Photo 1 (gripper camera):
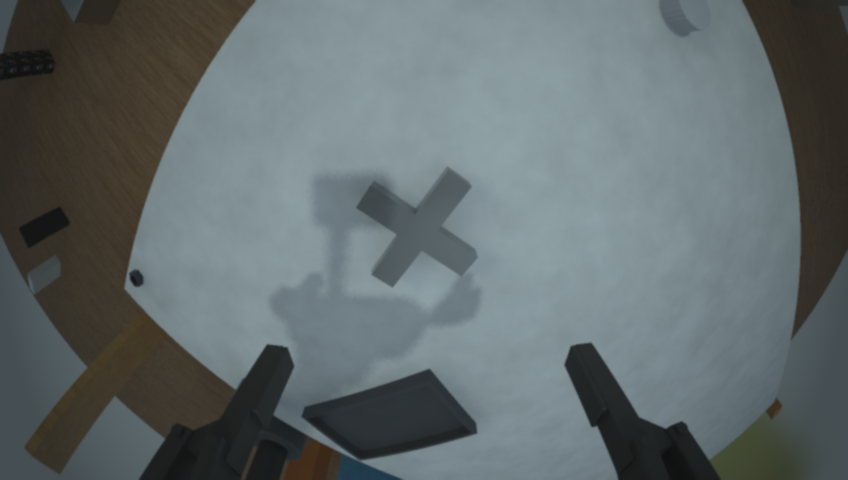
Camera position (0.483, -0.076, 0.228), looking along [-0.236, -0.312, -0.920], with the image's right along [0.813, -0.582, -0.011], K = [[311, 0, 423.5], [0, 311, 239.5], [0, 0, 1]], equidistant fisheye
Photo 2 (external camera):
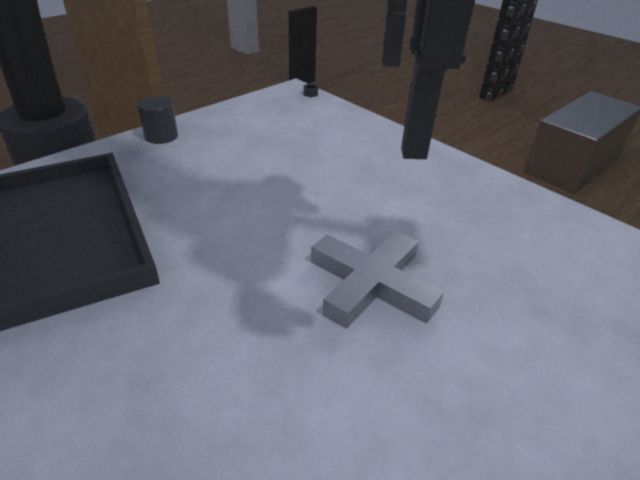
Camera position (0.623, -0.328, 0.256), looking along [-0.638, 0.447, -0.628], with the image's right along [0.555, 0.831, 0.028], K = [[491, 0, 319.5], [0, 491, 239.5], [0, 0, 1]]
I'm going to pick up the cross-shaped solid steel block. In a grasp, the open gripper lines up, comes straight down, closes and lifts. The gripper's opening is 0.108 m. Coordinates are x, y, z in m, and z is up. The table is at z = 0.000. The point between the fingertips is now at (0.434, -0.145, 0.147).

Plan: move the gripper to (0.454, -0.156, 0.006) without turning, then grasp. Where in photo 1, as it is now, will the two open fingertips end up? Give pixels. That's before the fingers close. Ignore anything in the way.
(387, 225) and (525, 224)

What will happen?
A finger hits the cross-shaped solid steel block on the way in.
